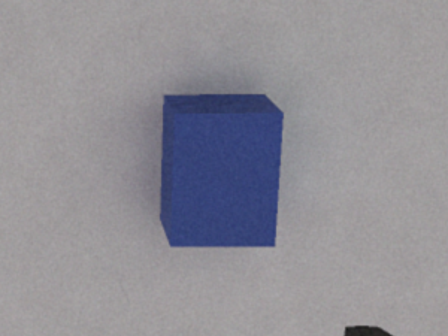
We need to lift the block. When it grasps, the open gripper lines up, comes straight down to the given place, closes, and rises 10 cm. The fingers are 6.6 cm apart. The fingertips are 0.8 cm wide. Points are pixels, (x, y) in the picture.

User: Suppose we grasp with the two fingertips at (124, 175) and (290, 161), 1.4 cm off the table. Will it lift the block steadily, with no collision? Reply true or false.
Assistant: true
